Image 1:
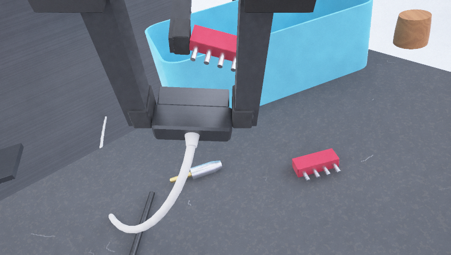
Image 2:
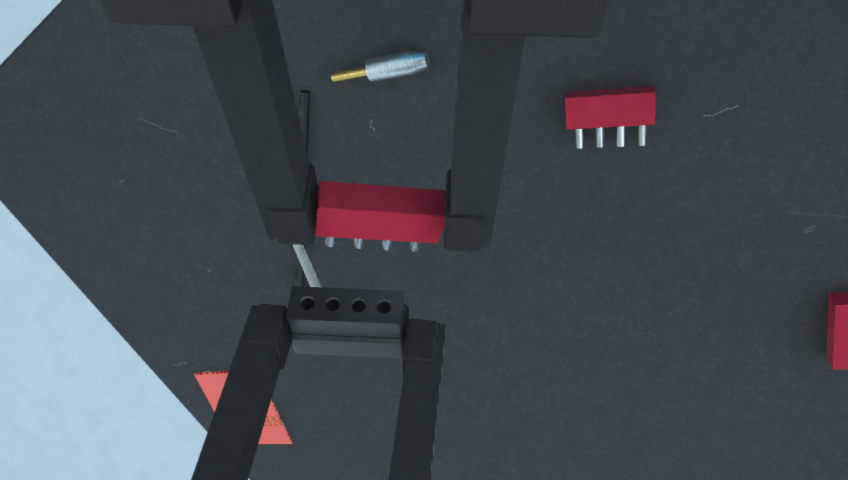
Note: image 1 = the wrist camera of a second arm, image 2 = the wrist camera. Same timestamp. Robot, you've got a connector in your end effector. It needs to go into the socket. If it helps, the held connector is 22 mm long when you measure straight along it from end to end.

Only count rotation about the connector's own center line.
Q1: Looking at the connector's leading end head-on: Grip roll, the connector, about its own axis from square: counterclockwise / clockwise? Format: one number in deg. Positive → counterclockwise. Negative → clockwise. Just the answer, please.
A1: -5.5
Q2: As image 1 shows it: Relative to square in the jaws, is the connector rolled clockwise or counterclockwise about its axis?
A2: Clockwise
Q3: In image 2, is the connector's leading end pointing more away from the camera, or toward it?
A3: Away
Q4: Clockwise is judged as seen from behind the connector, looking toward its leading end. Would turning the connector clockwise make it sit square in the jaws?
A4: Yes
